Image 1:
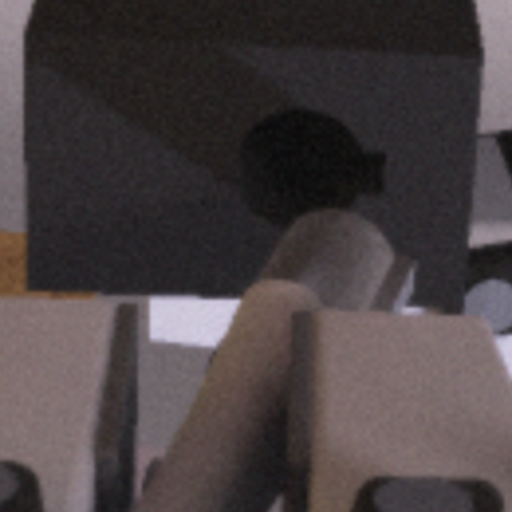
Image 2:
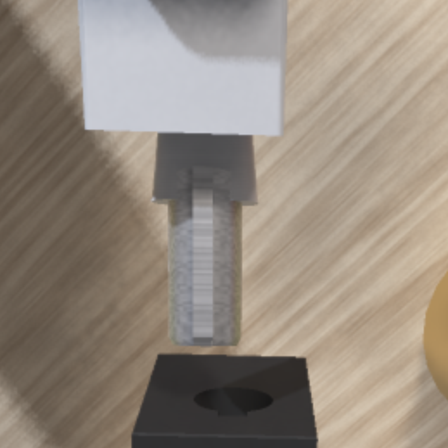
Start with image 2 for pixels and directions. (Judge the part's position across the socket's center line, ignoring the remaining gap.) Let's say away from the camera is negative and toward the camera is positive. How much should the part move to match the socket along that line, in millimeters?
-2.7 mm
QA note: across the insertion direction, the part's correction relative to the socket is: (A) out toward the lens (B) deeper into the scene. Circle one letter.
B
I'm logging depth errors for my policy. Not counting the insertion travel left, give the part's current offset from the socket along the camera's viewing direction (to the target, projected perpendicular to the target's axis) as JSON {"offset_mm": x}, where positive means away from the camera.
{"offset_mm": -2.7}
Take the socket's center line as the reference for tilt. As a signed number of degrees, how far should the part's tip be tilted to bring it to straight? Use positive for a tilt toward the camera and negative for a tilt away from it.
-14°
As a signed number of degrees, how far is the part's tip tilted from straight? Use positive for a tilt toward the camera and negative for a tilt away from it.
+14°
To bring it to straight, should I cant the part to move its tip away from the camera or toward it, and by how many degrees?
Tip away from the camera, 14°
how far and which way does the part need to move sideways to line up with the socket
3.2 mm right
